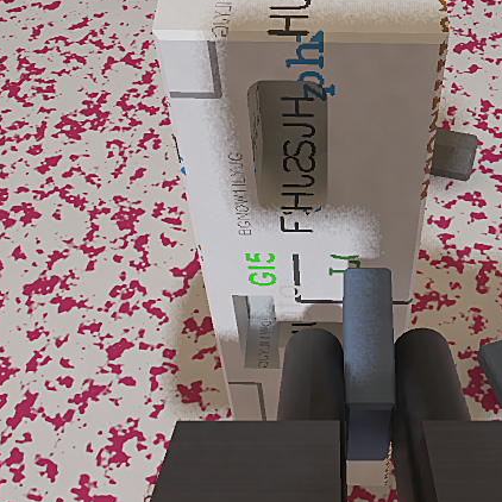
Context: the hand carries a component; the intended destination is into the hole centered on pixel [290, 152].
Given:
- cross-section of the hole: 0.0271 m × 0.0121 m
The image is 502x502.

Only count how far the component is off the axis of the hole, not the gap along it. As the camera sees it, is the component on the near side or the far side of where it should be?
the far side
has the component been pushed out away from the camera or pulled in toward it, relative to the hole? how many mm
pushed out away from the camera, 25.8 mm
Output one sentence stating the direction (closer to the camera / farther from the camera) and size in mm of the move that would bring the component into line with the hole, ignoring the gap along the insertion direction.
Move it 25.8 mm closer to the camera.
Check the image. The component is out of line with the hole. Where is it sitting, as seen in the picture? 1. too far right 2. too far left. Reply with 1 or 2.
1
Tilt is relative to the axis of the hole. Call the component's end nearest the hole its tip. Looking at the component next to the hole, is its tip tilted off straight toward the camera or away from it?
Its tip is tilted off toward the camera.
